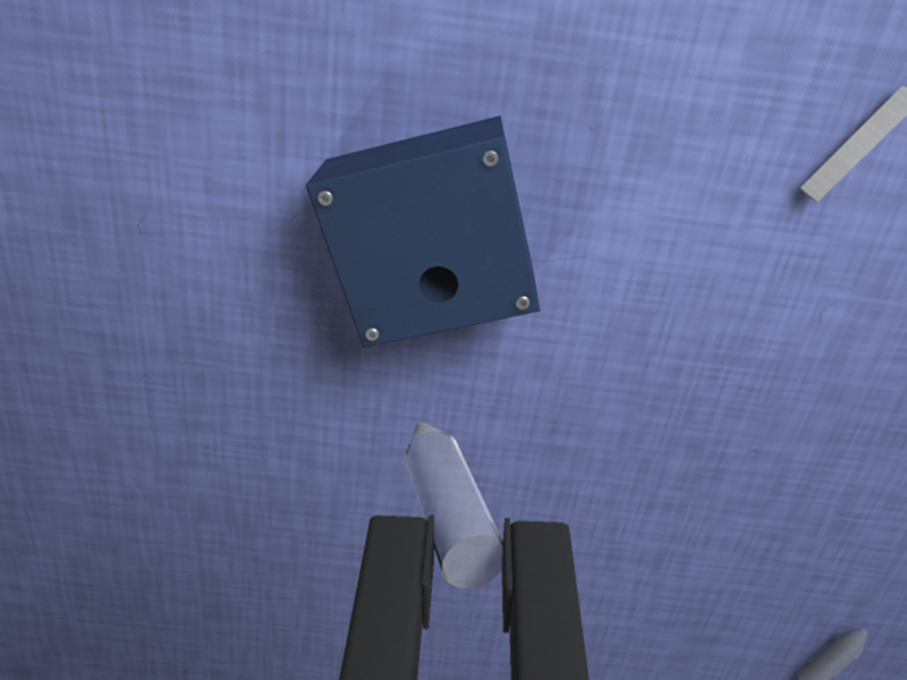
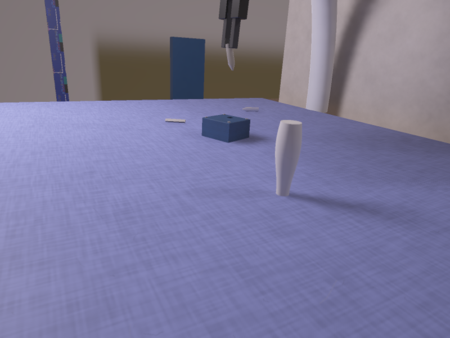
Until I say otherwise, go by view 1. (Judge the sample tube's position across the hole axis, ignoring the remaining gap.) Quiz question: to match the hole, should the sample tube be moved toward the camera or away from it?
Away from it
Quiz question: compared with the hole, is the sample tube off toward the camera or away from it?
Toward it
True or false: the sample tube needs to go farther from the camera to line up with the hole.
True
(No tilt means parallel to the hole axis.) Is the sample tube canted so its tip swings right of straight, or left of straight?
Left
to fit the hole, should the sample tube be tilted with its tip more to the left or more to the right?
right
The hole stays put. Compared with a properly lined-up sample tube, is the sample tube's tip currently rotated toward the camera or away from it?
The tip is rotated 5° away from the camera.
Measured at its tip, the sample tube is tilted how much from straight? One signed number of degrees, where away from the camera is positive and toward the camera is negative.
+5°
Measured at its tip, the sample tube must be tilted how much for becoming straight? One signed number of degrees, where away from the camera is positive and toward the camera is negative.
-5°
